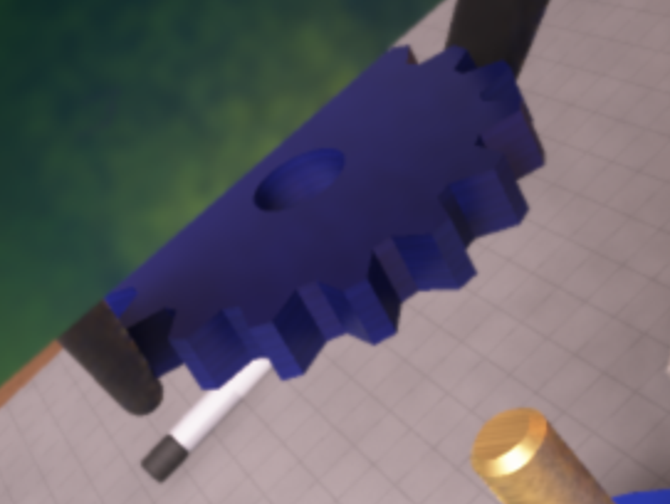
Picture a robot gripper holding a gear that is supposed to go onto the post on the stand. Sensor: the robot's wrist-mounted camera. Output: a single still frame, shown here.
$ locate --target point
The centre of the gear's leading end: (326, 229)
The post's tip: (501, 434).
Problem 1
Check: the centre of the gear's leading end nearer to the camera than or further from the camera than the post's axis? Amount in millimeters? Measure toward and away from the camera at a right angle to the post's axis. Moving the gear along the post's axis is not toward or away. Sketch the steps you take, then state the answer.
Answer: Bottom at (326, 229), post at (501, 434)
Gap along the axis ≈ 36.8 mm
Pushed straight on, it lands at (500, 434)
Its miss has a component of 0.2 px further from the camera
Scale that way ≈ 4.77 px/mm
Offset = 0.2 / 4.77 = 0.0 mm
Final answer: 0.0 mm
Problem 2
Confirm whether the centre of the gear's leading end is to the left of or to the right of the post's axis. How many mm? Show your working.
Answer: Bottom at (326, 229), post at (501, 434)
Gap along the axis ≈ 36.8 mm
Pushed straight on, it lands at (500, 434)
Its miss has a component of 0.8 px to the left
Scale that way ≈ 8.09 px/mm
Offset = 0.8 / 8.09 = 0.1 mm
Final answer: Left, 0.1 mm
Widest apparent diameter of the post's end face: 65 px
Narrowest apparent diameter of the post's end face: 38 px
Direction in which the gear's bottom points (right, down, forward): [0.44, 0.73, 0.52]
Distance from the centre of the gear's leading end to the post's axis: 0.1 mm
